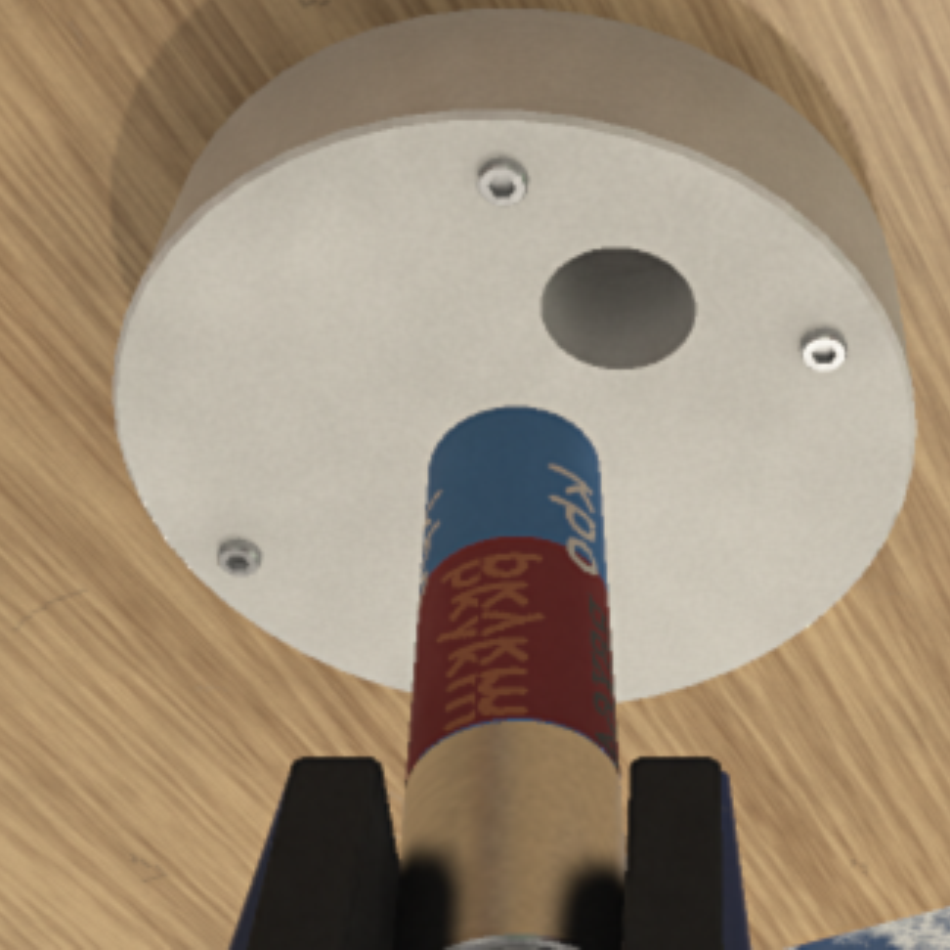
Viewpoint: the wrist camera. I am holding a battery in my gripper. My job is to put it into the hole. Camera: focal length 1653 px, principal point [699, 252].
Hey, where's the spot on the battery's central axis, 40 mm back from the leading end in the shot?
[512, 873]

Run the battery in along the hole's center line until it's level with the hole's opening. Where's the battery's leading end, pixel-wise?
[547, 222]

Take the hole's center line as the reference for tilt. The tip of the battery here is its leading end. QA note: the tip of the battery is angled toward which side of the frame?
Left

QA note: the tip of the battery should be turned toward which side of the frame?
Right

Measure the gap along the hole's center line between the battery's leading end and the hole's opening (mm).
36.4 mm

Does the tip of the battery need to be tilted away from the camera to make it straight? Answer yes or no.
no

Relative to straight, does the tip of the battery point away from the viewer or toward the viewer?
away

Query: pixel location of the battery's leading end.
[514, 471]

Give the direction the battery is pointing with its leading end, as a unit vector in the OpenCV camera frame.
[-0.09, -0.52, 0.85]

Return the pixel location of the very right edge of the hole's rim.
[695, 317]

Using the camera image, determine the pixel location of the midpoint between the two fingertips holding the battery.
[516, 855]

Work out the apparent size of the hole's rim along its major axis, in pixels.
155 px

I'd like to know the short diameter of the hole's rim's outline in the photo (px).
121 px

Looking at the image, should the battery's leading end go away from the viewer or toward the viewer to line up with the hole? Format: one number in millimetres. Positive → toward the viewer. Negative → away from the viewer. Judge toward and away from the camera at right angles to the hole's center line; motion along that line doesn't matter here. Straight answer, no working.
-10.4
